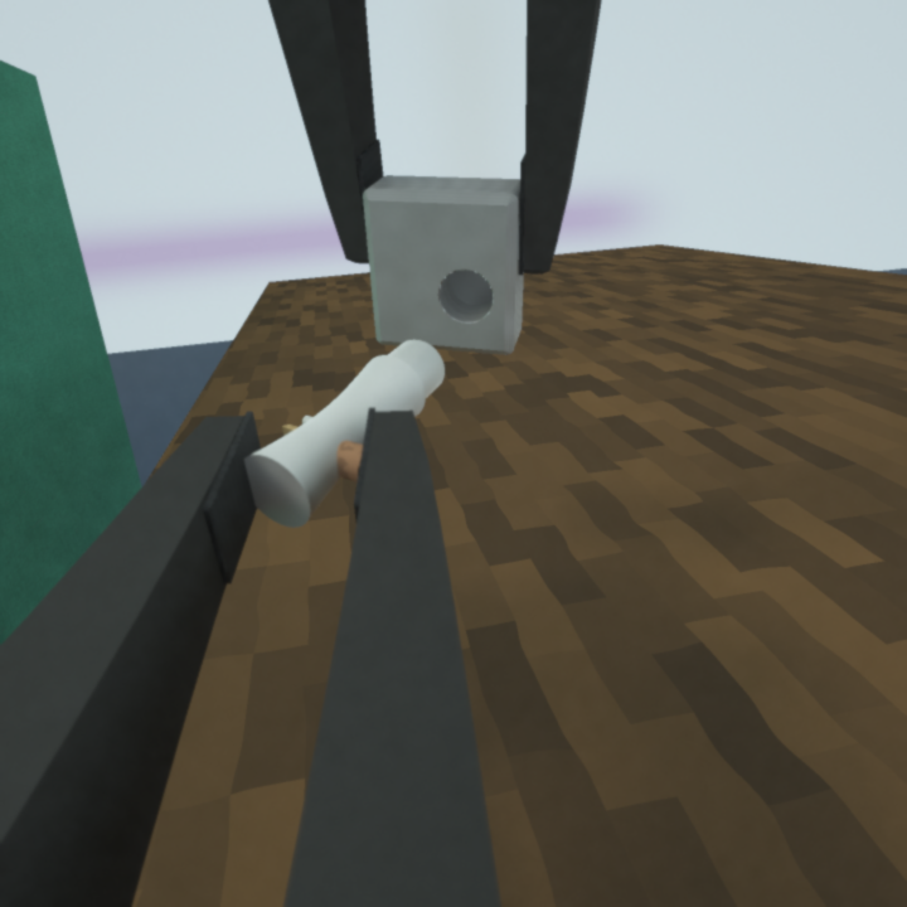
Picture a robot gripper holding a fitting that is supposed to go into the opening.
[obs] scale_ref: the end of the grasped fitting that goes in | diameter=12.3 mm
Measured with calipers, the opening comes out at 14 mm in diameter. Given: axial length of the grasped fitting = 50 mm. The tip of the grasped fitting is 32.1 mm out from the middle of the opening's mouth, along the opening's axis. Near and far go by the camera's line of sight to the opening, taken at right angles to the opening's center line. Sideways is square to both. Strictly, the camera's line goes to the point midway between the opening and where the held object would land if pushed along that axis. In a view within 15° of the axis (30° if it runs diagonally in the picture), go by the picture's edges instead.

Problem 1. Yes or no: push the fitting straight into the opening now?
No. Tilt the fitting's rear end 12 degrees to the right and 8 degrees toward the viewer, pivoting on its tip. Shift the fitting 1.0 mm to the right and 4.2 mm toward the viewer. Then guide it straight in.
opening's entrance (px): [465, 297]
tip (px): [421, 364]
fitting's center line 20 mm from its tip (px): [371, 407]
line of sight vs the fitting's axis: 41 degrees
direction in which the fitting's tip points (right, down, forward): [0.47, -0.52, 0.71]
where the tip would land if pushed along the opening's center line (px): [454, 308]
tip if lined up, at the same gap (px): [433, 352]
